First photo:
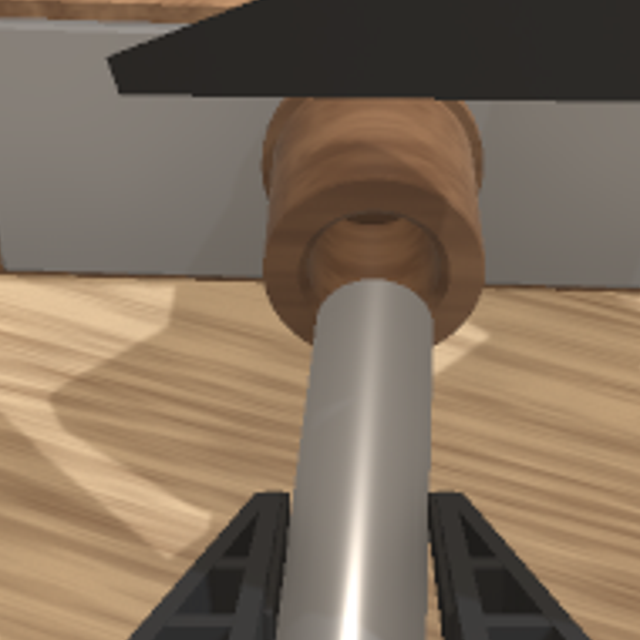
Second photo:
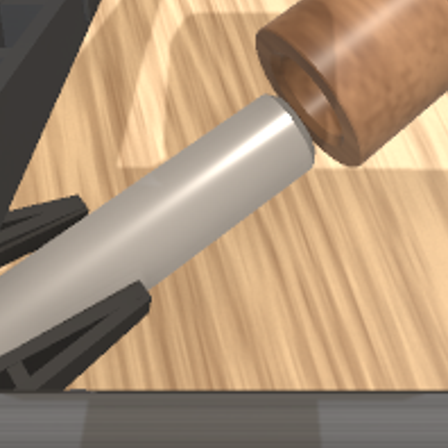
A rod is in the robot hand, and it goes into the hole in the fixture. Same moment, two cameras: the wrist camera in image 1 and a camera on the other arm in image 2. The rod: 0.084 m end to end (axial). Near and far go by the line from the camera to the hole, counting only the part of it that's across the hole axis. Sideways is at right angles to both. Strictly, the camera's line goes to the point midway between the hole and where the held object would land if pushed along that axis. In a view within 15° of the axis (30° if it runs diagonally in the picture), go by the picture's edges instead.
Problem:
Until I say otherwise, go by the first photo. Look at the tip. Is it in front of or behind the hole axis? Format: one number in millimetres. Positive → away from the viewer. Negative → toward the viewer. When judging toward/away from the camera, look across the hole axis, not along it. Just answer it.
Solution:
+6.1
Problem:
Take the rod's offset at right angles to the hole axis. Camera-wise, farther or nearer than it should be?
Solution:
Farther
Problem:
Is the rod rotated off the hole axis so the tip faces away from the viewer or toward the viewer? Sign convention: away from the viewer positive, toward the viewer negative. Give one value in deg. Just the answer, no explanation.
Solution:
0
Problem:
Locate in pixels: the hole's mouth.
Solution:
(374, 275)
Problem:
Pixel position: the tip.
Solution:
(375, 320)
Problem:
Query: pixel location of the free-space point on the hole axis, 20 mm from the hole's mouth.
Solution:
(375, 351)
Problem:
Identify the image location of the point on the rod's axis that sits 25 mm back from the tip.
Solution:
(367, 420)
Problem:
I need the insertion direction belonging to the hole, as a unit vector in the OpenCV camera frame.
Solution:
[0.00, -0.69, 0.72]
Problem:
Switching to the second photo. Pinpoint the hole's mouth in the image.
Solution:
(305, 99)
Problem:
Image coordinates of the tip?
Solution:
(294, 125)
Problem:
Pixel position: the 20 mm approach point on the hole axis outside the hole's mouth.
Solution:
(232, 156)
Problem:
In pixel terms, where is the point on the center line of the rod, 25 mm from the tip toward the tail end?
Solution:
(199, 194)
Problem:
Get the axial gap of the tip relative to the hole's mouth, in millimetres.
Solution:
4.1
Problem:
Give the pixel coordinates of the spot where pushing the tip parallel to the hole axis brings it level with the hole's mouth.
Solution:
(308, 114)
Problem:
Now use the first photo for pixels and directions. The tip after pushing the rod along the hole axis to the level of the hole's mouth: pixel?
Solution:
(375, 305)
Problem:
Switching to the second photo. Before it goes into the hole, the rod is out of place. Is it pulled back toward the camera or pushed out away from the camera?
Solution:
Pushed out
